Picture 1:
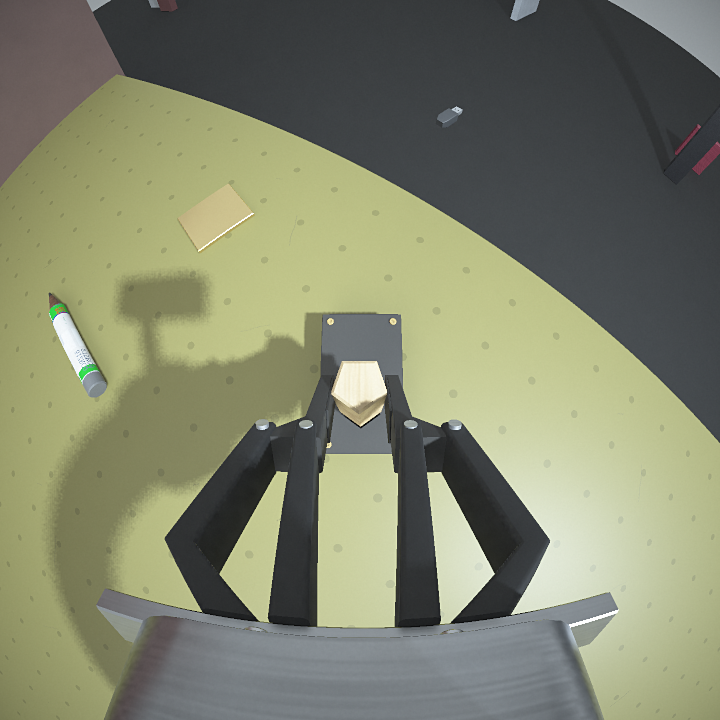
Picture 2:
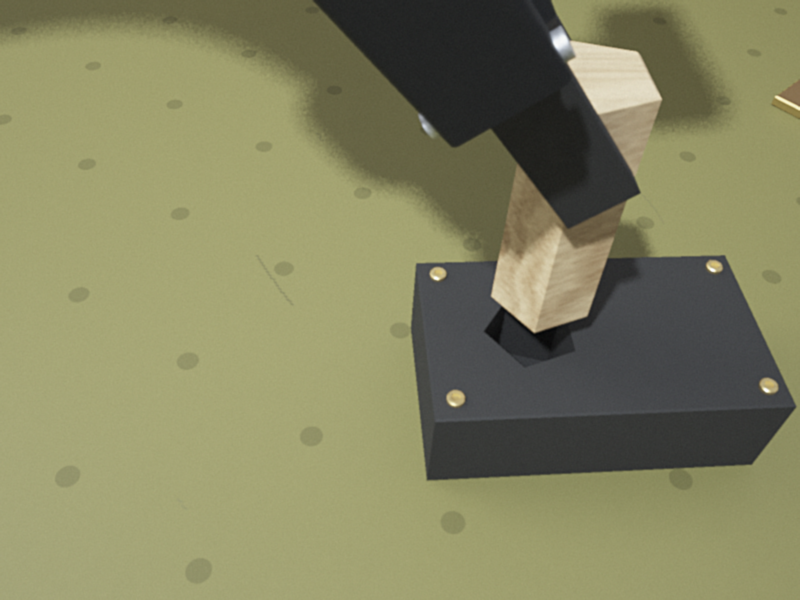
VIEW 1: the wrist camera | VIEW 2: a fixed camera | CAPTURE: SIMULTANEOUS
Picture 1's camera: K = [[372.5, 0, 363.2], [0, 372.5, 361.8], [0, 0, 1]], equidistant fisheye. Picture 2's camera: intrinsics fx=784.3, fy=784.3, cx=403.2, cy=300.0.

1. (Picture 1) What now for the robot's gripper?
It's lined up and straight, so push it straight in.
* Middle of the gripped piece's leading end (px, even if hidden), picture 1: (360, 405)
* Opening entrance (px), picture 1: (360, 408)
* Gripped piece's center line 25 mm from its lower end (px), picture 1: (360, 398)
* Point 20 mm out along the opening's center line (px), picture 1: (360, 403)
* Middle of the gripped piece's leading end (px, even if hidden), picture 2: (539, 297)
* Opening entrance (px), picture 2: (531, 329)
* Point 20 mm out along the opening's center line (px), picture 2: (545, 277)
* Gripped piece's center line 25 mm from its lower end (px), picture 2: (559, 223)
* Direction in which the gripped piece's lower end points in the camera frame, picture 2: [-0.04, 0.65, 0.76]
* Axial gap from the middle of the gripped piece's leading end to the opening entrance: 12.5 mm
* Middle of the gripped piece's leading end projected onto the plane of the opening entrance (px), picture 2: (531, 329)
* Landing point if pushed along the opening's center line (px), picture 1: (360, 408)
